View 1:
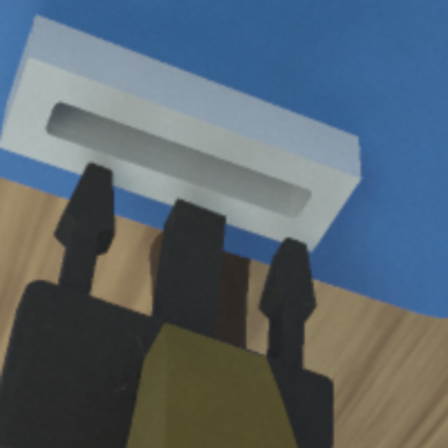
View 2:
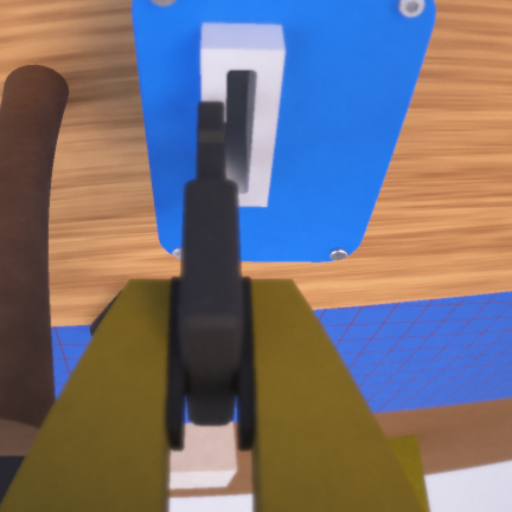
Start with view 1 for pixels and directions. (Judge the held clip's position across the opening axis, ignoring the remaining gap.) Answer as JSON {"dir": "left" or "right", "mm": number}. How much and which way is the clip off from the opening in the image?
{"dir": "right", "mm": 1.8}
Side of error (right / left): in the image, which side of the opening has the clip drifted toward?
Right
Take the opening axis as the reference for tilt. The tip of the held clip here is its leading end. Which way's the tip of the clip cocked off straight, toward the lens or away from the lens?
Away
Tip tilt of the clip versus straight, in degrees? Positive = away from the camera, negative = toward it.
+2°
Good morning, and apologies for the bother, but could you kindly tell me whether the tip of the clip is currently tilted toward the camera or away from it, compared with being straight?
Away
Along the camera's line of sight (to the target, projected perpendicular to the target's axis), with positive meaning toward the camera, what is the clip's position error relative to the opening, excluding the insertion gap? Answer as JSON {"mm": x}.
{"mm": -5.8}
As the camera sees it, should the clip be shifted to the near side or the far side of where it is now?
the near side
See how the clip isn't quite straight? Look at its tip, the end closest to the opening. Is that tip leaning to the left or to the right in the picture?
Right
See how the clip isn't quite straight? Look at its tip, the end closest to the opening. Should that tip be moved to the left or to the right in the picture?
Left
